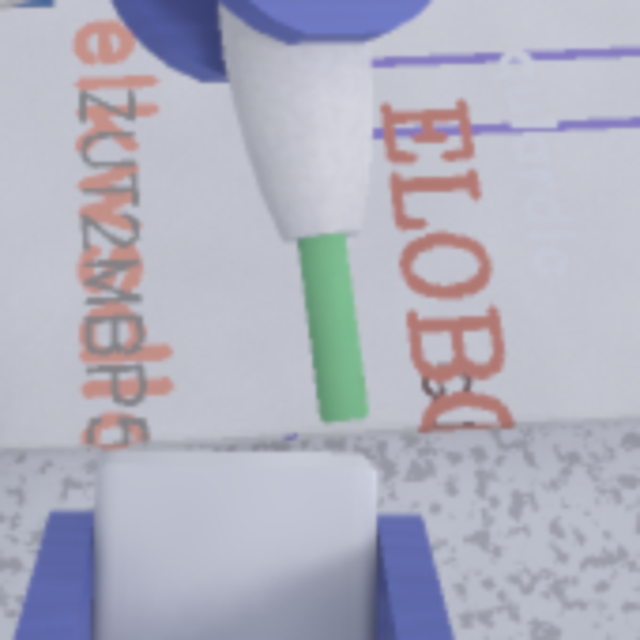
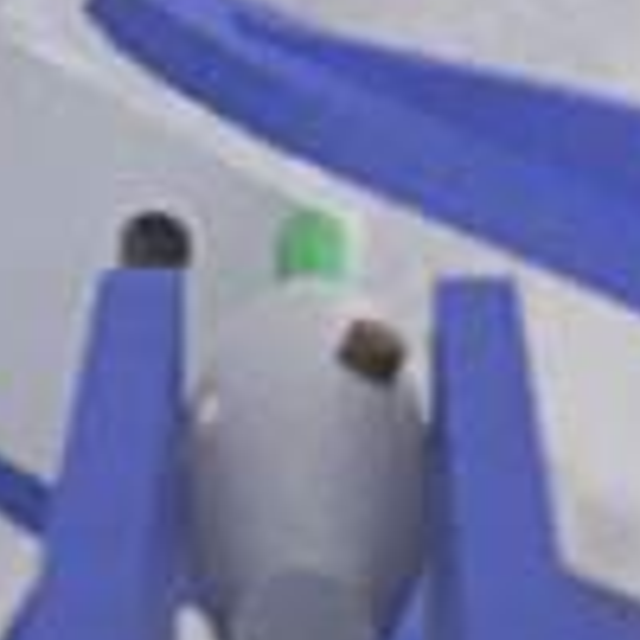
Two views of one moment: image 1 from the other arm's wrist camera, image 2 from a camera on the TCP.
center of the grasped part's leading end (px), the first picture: [345, 420]
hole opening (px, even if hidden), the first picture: [278, 462]
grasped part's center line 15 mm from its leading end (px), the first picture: [318, 216]
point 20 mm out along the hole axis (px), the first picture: [279, 201]
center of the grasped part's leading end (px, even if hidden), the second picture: [311, 240]
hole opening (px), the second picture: [153, 251]
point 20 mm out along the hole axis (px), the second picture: [128, 332]
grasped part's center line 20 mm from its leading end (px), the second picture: [308, 388]
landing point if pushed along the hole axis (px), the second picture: [312, 231]
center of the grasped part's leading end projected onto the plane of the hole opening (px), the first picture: [345, 455]

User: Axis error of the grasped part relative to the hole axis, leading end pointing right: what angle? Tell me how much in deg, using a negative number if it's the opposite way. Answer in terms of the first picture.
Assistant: 8

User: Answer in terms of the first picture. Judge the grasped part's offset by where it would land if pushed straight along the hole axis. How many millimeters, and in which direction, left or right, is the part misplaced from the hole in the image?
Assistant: 5.1 mm, right

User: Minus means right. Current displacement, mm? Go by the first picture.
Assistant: -5.1 mm

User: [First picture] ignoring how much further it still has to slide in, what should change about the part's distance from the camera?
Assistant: make it farther

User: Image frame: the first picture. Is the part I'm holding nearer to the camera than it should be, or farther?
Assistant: It's nearer than it should be.

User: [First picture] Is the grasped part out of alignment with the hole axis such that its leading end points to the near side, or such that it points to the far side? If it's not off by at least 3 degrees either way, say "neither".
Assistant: far side

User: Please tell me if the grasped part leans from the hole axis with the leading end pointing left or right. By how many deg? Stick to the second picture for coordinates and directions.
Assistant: 1 degree left

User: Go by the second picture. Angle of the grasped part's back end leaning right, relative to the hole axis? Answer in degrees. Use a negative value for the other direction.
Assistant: 1
